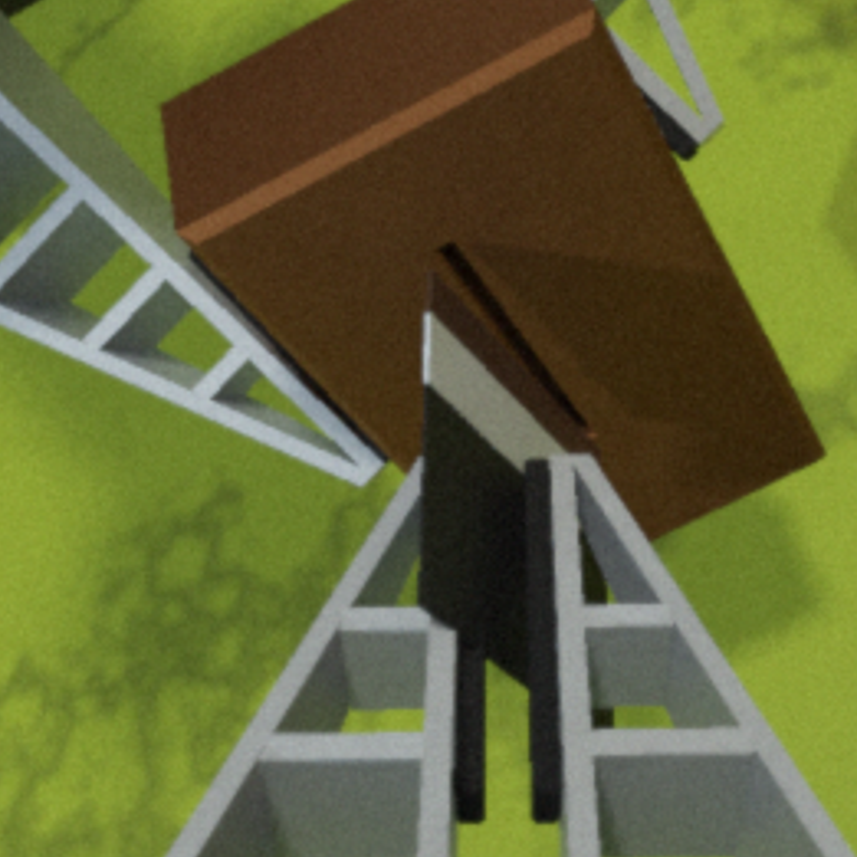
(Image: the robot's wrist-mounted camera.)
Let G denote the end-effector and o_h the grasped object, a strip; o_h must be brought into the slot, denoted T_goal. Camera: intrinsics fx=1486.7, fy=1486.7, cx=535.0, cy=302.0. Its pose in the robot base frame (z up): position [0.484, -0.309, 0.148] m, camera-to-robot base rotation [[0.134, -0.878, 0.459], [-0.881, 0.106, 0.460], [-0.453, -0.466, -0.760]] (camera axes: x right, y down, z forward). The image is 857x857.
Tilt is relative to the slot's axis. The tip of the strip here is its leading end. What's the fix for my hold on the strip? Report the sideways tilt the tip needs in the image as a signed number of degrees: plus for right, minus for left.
-14°
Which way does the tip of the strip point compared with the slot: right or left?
Right
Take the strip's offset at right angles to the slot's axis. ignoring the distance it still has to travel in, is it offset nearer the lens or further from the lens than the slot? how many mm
nearer the lens, 2 mm
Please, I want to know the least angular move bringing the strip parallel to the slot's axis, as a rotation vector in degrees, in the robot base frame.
[2, -1, 14]
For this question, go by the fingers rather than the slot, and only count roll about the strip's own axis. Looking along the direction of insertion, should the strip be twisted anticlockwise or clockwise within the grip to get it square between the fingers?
clockwise
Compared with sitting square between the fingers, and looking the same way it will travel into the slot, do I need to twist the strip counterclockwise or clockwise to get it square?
clockwise
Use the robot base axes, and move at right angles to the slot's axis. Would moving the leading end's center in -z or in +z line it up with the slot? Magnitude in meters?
-z, 0.002 m
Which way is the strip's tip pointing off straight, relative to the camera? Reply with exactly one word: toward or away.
toward
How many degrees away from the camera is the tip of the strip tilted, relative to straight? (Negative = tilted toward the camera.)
-3°
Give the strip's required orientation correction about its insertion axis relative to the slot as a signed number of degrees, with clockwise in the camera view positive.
5°
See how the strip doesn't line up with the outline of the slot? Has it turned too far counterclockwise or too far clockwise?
counterclockwise
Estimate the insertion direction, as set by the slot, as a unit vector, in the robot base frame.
[0.88, 0.46, -0.09]
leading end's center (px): [520, 367]
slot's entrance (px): [522, 350]
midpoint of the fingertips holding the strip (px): [505, 475]
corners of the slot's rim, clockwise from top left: [438, 251], [454, 243], [594, 434], [580, 441]
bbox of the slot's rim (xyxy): [438, 243, 594, 441]
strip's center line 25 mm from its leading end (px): [525, 664]
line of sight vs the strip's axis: 53 degrees
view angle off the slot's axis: 48 degrees
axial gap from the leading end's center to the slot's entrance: 0.003 m
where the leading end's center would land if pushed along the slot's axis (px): [510, 337]
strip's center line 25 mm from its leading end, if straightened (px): [610, 636]
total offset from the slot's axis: 0.002 m
